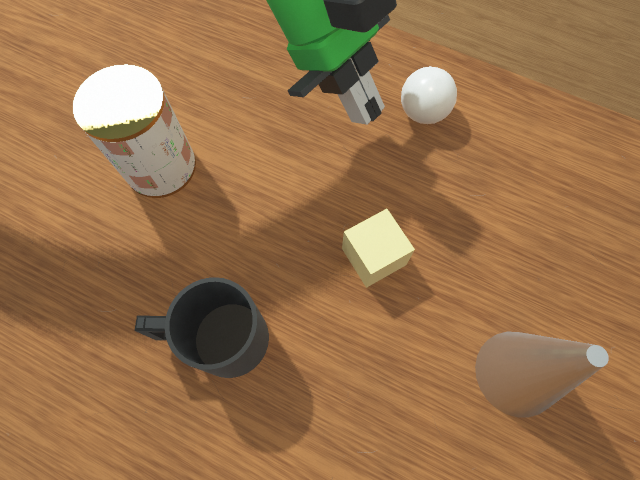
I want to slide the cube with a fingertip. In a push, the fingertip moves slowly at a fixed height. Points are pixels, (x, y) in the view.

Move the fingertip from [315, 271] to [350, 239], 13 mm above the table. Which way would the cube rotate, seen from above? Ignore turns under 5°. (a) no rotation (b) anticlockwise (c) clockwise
c
